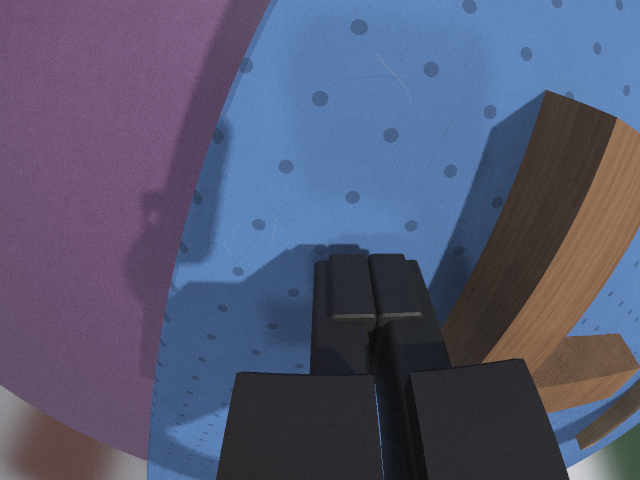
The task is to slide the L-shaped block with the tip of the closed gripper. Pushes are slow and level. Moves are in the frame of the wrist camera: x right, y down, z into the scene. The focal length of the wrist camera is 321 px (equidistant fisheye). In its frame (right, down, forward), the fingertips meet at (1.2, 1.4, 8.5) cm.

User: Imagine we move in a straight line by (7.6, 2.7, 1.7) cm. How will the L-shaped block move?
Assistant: It slides along with almost no turn.
